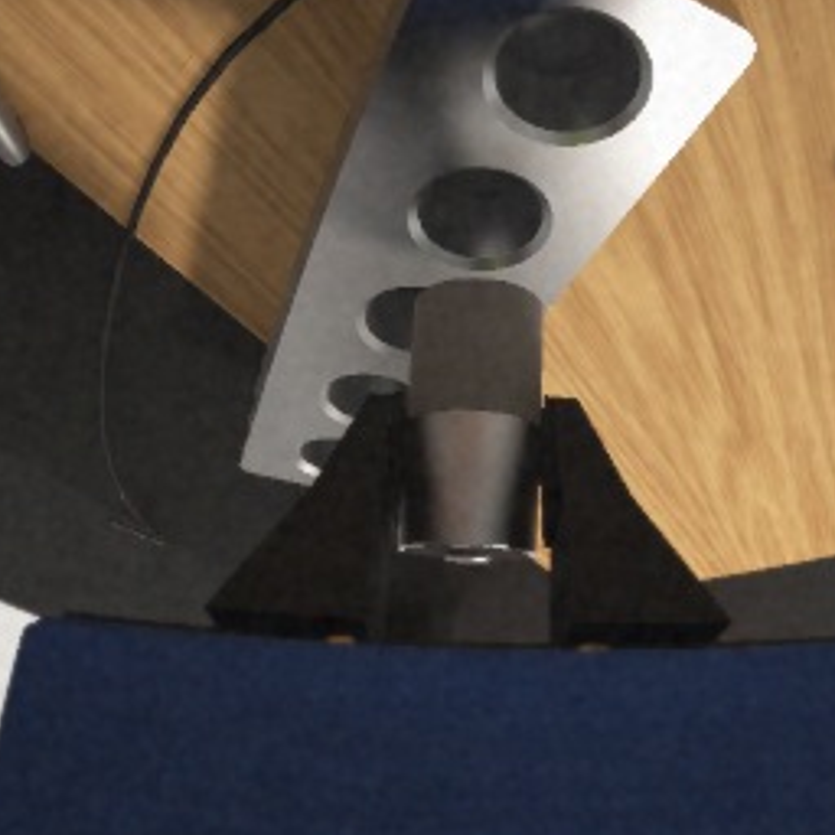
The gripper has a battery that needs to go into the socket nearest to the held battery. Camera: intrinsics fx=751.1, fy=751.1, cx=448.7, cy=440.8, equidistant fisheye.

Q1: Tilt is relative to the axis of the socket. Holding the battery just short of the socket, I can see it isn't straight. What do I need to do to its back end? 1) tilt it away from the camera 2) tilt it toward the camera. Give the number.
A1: 2
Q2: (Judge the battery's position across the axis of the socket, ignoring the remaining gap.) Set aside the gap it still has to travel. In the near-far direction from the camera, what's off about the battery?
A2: It's too far from the camera.
